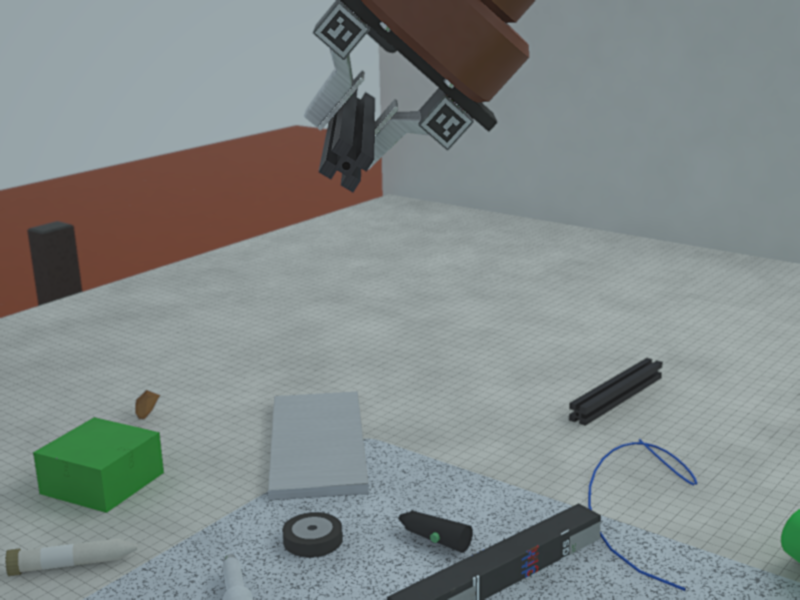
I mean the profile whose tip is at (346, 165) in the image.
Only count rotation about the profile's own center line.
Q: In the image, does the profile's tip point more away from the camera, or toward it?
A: Toward
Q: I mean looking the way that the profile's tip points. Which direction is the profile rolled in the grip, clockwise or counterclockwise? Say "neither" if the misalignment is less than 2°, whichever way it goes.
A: Clockwise
